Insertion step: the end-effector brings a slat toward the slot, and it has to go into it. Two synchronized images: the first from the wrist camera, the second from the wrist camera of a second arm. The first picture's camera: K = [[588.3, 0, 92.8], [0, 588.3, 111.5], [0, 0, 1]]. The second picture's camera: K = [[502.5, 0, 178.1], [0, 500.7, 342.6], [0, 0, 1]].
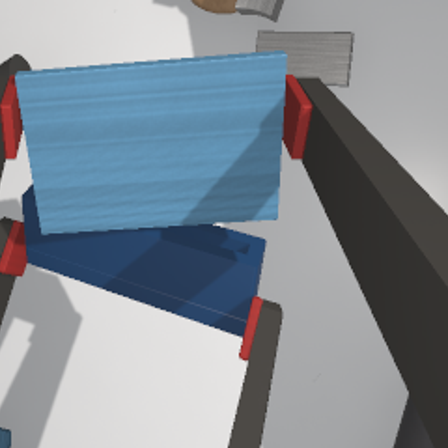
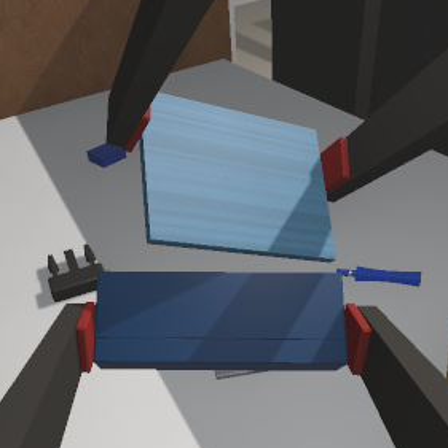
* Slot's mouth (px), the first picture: (137, 217)
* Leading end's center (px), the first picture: (157, 224)
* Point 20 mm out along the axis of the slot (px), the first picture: (139, 151)
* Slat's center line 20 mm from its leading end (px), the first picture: (153, 152)
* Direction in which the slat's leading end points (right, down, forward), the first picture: [0.10, 0.89, 0.45]
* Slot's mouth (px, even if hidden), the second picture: (218, 279)
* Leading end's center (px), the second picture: (249, 252)
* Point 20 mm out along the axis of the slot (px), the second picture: (217, 210)
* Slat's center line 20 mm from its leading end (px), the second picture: (240, 182)
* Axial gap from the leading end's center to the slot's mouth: 5 mm
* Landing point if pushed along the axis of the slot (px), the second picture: (249, 270)
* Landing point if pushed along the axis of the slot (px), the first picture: (156, 240)
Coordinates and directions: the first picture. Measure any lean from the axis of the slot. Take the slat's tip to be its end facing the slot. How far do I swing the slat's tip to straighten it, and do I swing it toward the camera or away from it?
2°, away from the camera
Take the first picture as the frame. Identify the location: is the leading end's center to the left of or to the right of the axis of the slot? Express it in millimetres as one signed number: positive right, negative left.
+5
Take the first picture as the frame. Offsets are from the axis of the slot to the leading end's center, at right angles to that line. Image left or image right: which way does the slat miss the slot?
Image right
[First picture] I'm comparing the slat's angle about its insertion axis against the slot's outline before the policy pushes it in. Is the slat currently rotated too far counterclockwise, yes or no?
Yes.
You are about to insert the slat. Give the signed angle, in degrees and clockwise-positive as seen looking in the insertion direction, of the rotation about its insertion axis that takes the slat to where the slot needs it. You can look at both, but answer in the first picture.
+24°
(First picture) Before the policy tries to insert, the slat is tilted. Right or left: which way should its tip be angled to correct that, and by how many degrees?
Left, 5 degrees
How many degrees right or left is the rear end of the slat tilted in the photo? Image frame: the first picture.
5° left.
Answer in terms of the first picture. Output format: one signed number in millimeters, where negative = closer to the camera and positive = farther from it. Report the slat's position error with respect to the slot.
-8
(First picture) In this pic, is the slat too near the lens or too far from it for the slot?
Too near
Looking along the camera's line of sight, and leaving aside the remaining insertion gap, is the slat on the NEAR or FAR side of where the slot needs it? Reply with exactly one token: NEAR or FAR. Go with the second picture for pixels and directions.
NEAR
